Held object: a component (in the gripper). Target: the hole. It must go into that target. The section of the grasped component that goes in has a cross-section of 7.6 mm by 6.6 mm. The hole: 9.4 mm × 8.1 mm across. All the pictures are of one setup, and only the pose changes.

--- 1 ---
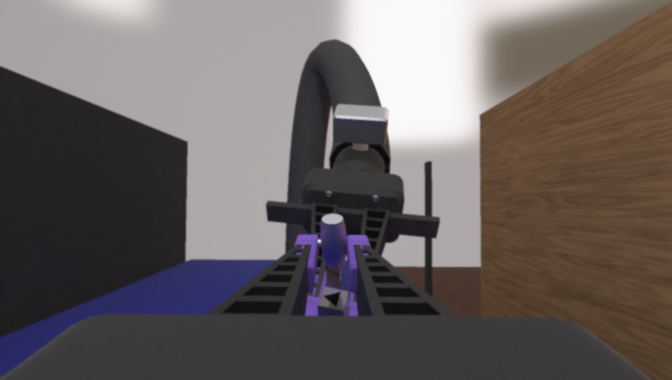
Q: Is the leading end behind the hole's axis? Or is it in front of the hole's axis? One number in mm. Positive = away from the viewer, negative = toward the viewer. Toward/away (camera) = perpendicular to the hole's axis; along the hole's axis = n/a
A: -0.5
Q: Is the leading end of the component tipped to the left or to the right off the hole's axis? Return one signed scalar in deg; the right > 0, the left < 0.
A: 2
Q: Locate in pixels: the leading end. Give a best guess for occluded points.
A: (336, 284)
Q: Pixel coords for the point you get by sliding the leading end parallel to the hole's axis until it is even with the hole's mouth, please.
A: (336, 299)

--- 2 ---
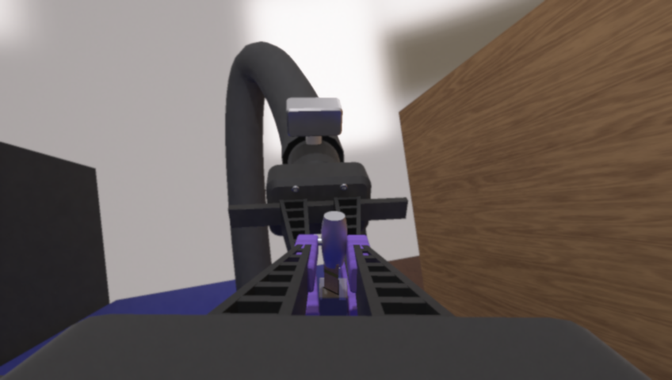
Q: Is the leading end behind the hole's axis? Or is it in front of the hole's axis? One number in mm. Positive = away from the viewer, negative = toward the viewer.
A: 0.0
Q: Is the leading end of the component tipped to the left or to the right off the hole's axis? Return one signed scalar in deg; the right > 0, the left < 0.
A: 0
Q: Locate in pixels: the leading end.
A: (333, 287)
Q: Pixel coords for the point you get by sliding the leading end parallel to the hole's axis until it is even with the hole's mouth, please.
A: (333, 287)

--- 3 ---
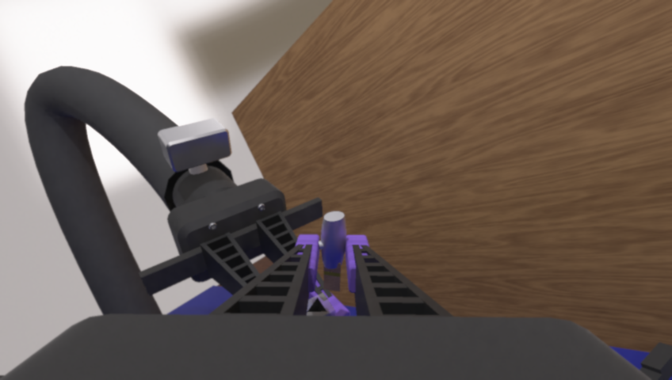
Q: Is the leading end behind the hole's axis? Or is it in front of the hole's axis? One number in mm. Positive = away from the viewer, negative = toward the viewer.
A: 4.3
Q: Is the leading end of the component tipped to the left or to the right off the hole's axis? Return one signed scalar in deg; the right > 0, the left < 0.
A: 0
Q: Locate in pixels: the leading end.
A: (332, 286)
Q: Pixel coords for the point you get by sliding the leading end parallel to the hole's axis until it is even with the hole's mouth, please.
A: (332, 298)

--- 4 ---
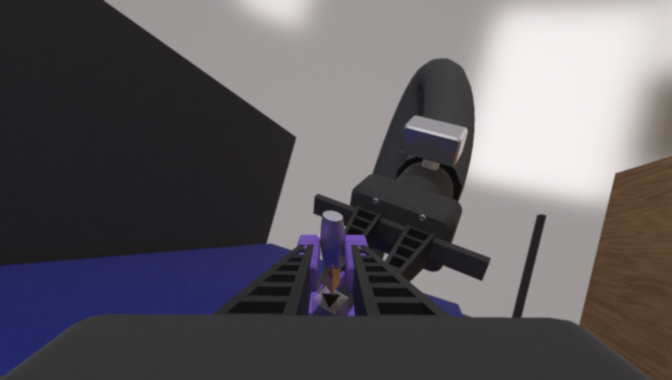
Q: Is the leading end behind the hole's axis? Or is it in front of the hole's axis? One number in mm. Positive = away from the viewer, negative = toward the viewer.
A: 2.5
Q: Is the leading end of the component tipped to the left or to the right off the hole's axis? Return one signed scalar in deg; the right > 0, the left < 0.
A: 1
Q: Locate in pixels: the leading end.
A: (331, 287)
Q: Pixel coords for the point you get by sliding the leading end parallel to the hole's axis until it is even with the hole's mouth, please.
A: (331, 294)

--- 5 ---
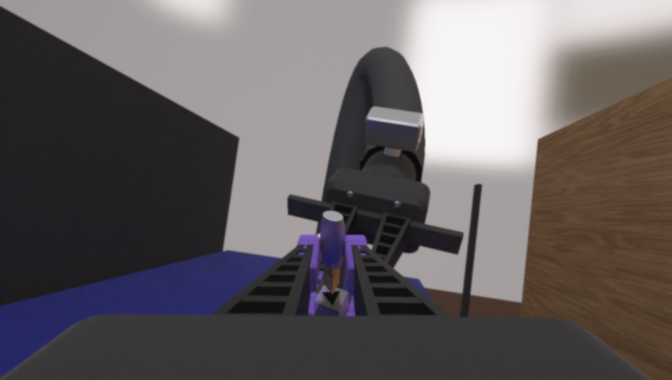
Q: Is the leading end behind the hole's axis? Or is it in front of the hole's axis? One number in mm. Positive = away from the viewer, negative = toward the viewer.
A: 0.1
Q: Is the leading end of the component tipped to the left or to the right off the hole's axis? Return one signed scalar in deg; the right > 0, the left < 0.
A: 0
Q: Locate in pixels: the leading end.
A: (331, 287)
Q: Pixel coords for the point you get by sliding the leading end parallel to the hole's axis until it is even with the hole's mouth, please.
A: (331, 295)

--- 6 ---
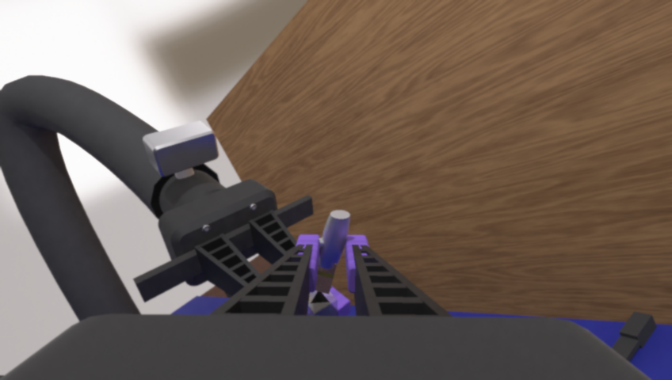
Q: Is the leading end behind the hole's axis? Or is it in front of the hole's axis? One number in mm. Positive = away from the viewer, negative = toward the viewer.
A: -2.0
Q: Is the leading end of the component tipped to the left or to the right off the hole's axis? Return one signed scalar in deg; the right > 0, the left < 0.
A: -10
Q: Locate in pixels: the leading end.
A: (321, 288)
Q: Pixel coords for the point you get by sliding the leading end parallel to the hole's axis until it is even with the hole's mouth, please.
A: (322, 301)

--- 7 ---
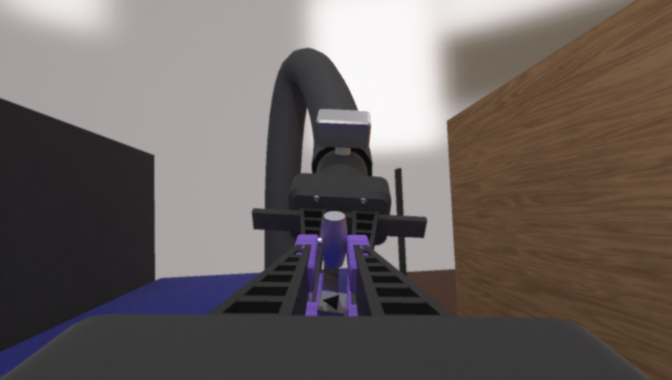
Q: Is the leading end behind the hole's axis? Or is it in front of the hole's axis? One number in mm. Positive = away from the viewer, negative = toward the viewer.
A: 0.2
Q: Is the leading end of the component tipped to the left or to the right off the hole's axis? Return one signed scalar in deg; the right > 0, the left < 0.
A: 0
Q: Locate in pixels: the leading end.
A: (333, 287)
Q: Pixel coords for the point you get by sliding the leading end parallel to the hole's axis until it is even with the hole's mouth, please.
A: (333, 301)

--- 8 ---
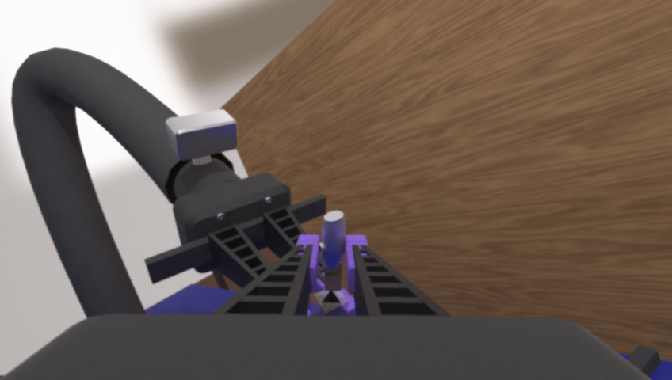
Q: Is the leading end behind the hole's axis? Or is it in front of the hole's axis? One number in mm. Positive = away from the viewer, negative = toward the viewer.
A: 0.0
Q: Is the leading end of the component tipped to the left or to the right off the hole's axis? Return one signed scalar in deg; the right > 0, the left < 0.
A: 5
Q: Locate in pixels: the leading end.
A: (332, 287)
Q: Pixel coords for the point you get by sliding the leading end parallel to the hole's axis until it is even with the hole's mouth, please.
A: (331, 297)
